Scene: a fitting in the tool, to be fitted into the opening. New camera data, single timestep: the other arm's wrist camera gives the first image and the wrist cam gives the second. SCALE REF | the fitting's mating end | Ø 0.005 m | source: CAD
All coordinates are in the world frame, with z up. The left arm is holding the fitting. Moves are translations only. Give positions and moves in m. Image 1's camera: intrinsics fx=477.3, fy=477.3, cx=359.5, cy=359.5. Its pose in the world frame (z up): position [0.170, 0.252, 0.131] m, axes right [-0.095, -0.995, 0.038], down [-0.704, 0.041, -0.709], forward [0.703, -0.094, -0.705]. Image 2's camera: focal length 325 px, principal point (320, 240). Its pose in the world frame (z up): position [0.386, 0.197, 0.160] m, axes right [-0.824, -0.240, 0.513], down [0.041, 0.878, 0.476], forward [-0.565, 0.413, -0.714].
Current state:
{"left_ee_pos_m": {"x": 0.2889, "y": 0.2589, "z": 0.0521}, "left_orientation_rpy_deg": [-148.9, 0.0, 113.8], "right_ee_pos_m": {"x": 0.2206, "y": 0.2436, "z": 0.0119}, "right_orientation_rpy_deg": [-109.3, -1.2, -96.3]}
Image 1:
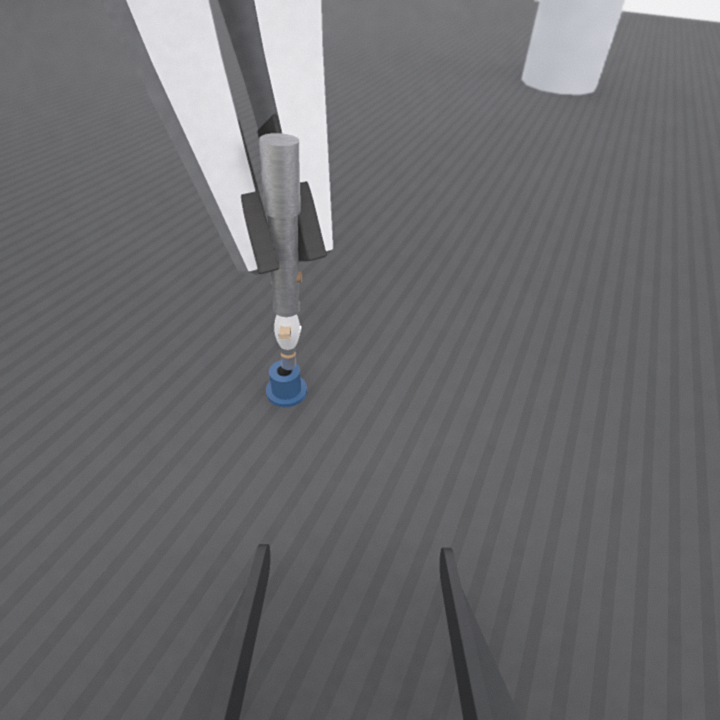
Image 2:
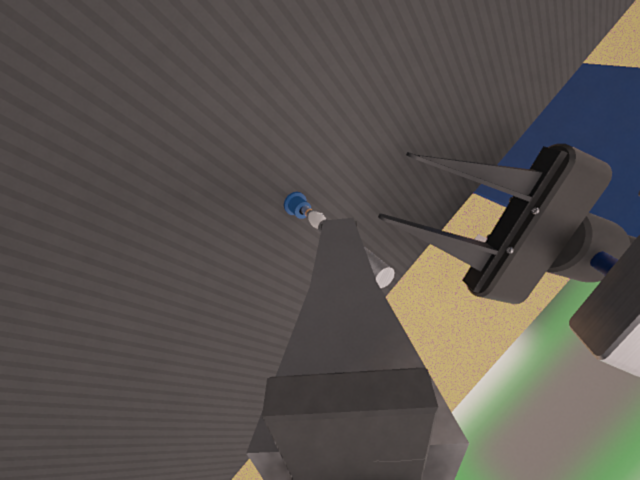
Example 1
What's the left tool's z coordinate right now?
0.0521 m
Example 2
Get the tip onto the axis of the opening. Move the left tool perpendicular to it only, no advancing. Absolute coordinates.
{"x": 0.2885, "y": 0.2605, "z": 0.0521}
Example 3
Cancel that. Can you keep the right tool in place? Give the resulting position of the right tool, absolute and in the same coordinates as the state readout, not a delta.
{"x": 0.2206, "y": 0.2436, "z": 0.0119}
